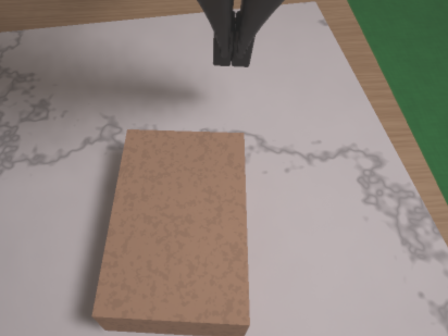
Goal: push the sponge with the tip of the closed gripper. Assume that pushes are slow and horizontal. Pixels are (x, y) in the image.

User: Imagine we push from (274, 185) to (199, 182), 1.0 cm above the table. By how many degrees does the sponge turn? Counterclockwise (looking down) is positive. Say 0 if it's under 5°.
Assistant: 22
